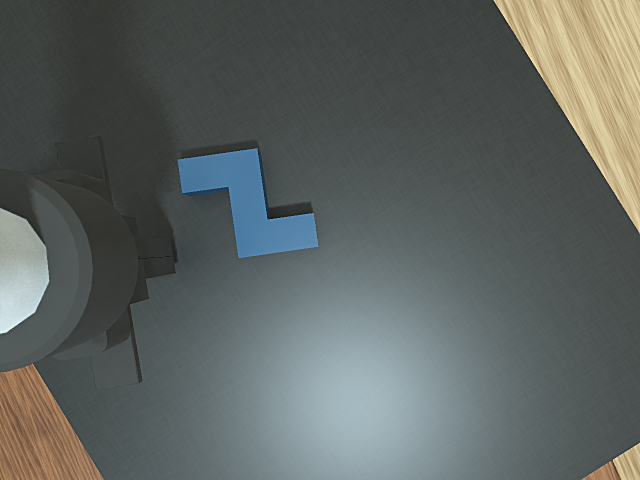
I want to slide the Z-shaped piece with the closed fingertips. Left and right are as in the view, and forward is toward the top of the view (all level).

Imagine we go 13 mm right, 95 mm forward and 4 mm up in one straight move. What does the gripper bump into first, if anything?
The Z-shaped piece
